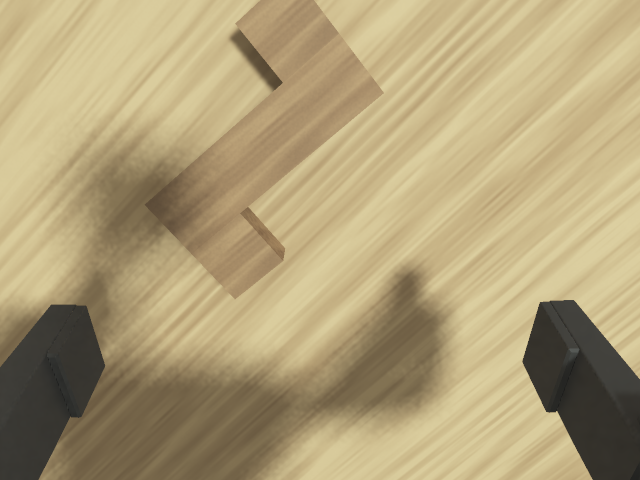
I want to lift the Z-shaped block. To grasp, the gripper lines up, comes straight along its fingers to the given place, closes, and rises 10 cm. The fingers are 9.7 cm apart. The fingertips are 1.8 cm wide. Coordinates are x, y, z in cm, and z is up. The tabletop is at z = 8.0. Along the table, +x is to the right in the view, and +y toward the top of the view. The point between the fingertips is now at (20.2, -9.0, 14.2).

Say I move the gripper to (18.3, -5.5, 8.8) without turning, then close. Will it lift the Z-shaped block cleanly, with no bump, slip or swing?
Yes

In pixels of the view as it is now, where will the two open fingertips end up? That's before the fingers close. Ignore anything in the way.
(92, 149) and (410, 147)

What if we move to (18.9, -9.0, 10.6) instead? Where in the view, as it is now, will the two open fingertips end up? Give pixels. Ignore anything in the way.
(104, 277) and (436, 274)

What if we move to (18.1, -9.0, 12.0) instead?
(51, 296) and (417, 293)

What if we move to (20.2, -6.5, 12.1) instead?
(119, 205) and (506, 202)

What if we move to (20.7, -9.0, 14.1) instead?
(123, 332) and (549, 328)

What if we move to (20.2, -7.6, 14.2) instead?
(88, 276) and (537, 272)

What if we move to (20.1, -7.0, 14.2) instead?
(83, 249) and (540, 245)

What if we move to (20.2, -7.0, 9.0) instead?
(158, 197) and (468, 195)
